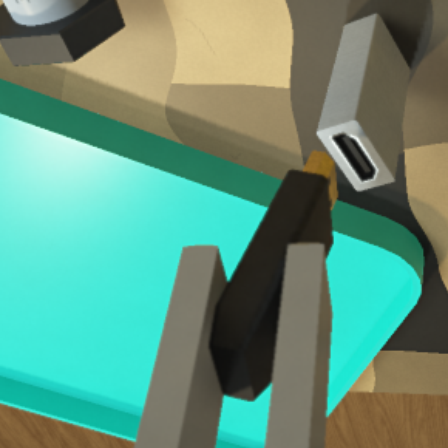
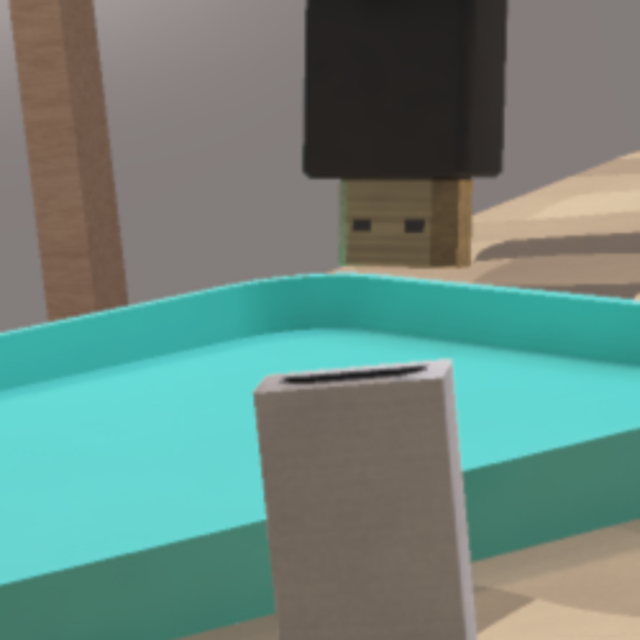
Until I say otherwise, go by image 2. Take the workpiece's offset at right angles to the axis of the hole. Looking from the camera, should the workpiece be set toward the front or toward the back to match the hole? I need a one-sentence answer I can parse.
It should be set toward the front.
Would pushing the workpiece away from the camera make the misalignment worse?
Yes
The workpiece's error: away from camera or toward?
Away from the camera.
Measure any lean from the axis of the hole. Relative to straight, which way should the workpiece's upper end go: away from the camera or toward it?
Its upper end should go toward the camera.
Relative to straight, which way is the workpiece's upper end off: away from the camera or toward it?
Its upper end is off away from the camera.
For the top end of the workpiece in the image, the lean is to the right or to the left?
right
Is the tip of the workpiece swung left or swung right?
It's swung left.
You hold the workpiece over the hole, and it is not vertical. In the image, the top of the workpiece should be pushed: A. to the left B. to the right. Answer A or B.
A
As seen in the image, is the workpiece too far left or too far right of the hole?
Too far right
